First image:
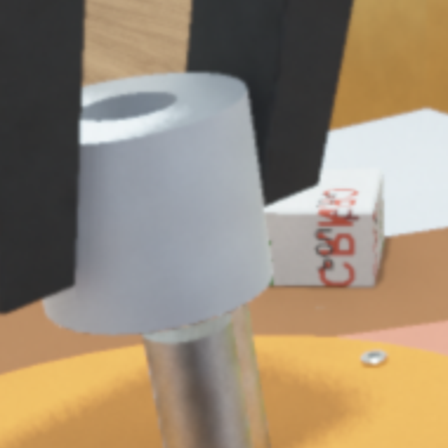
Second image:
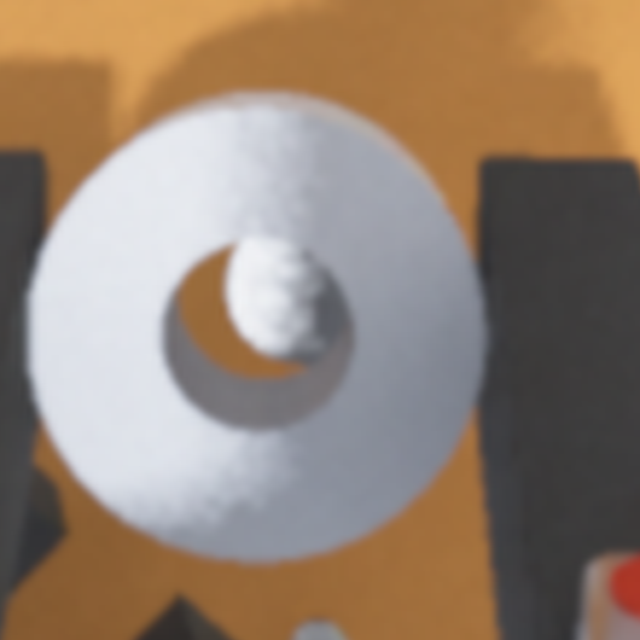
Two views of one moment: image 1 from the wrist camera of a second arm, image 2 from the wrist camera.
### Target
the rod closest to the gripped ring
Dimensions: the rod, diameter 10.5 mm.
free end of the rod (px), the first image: [186, 323]
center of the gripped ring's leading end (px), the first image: [159, 290]
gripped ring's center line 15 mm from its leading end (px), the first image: [135, 159]
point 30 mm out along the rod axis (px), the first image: [138, 60]
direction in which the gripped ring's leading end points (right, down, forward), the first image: [0.14, 0.88, 0.46]
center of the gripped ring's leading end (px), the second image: [264, 293]
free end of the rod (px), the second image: [309, 286]
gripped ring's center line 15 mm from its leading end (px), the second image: [259, 323]
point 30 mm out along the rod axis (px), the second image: [302, 347]
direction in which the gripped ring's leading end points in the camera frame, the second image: [0.01, -0.07, 1.00]
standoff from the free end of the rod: 5 mm
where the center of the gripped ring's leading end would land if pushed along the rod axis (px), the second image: [266, 284]
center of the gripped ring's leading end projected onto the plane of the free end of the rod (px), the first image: [167, 332]

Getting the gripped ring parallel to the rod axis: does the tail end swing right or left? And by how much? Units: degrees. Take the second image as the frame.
0.5° left

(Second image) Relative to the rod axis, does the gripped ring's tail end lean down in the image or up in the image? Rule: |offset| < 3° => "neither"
neither

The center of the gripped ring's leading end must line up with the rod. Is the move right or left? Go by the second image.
right

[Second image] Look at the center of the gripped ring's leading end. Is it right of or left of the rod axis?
left
